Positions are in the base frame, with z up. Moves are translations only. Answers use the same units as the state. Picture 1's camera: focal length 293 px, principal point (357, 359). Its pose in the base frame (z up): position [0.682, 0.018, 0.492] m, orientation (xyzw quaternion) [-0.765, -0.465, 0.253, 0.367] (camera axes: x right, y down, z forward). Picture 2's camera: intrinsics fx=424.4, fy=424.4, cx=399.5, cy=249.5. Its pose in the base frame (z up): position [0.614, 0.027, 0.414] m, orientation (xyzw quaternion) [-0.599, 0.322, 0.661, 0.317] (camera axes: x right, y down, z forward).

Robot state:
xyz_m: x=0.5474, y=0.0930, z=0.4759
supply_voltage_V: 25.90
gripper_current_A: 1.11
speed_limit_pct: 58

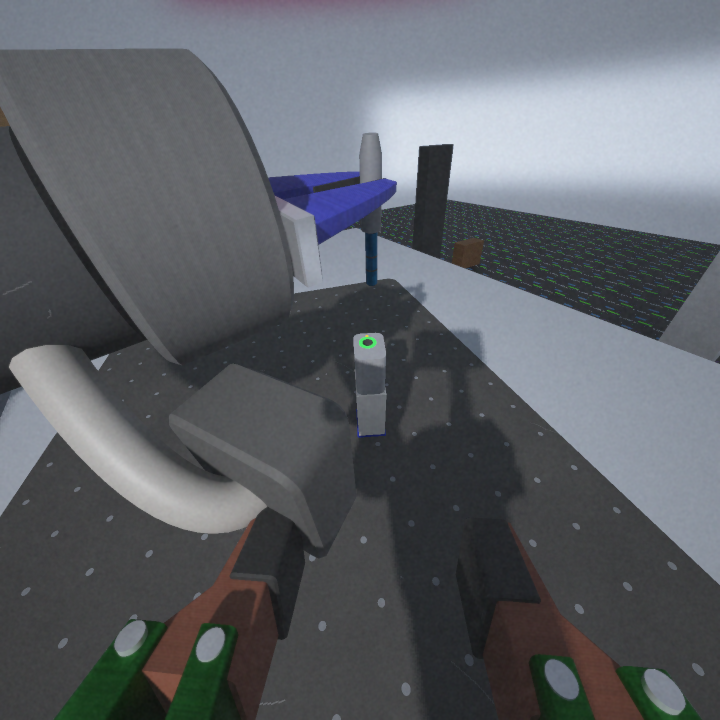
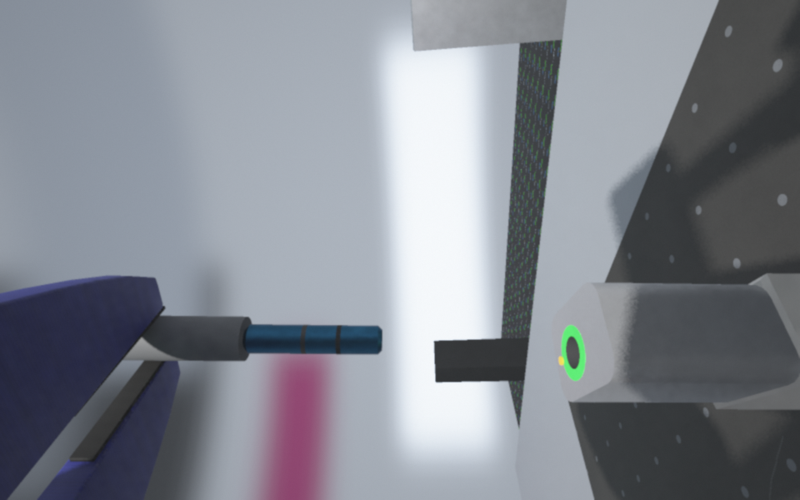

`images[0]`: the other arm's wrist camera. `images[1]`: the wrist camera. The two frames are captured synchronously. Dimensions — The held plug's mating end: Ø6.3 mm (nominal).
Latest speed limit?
58%
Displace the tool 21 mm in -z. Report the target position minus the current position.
x=0.0000, y=0.0000, z=-0.0210
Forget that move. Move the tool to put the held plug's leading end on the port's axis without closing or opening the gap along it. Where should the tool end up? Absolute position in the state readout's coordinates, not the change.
x=0.5481, y=0.0894, z=0.4756
